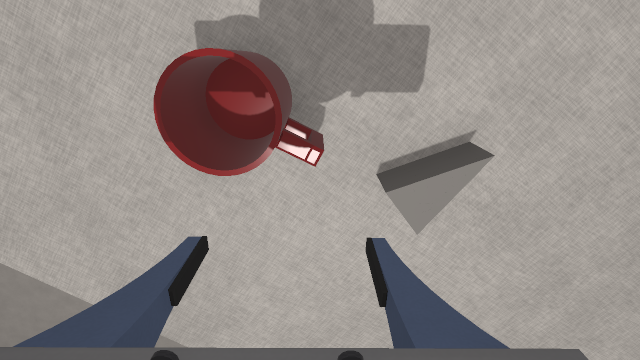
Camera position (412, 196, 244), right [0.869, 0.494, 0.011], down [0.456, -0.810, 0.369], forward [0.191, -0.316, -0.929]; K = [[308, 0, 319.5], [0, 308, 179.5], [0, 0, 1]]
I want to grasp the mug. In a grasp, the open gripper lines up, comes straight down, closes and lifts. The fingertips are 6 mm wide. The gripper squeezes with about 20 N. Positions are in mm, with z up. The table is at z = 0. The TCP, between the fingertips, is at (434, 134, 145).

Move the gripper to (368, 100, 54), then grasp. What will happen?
A finger hits the mug on the way in.
